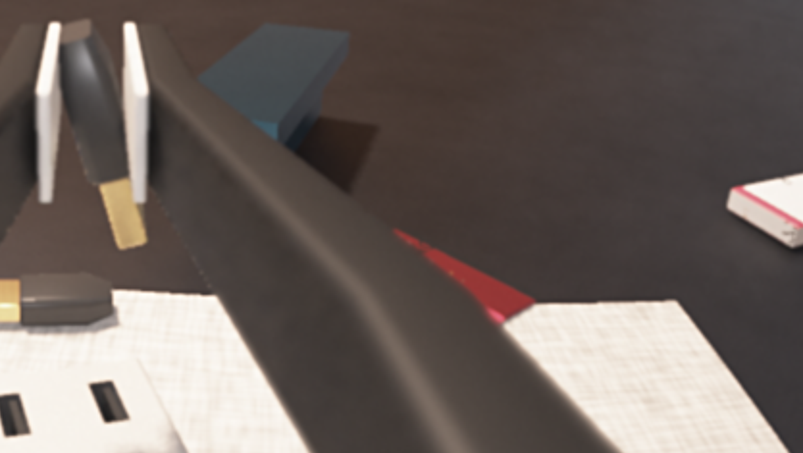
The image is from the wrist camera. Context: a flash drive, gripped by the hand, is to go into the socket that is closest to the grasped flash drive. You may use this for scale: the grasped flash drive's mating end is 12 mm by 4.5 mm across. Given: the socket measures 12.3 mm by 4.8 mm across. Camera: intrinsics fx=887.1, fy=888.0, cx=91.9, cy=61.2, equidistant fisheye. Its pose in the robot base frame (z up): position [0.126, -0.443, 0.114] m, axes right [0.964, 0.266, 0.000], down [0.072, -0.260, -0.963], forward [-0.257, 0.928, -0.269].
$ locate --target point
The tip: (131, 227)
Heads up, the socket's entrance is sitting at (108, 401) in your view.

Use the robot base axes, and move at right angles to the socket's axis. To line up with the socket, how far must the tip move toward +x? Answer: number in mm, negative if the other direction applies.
-2.2
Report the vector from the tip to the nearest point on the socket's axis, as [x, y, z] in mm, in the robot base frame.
[-2.2, -5.4, 0.0]
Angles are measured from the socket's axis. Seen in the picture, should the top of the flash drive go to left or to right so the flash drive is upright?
right
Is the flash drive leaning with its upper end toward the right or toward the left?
Its upper end is leaning toward the left.
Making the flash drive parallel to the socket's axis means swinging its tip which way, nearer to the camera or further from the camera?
nearer
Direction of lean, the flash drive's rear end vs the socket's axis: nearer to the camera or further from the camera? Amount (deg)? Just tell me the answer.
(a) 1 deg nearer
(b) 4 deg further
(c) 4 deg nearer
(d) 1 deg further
c
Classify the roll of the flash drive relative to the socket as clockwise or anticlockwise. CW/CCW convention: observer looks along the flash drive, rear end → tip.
clockwise
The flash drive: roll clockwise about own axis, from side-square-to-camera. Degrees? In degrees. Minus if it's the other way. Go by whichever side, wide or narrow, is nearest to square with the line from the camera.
+5
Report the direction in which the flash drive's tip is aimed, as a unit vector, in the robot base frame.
[0.24, 0.13, -0.96]
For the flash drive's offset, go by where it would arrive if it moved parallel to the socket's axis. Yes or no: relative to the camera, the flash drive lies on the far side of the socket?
Yes
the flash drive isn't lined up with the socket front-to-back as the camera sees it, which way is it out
back, away from the camera
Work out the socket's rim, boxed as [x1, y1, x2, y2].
[86, 379, 132, 424]
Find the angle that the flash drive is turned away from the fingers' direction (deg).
87 deg
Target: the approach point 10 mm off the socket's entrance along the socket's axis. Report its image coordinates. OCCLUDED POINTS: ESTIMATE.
(109, 354)
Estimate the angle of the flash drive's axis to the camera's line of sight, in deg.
61 deg
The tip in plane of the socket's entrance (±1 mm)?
no
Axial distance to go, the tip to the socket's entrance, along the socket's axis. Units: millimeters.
31.5 mm
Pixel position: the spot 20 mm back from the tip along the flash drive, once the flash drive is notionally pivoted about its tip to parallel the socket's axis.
(133, 109)
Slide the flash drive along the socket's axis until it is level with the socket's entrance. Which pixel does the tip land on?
(128, 385)
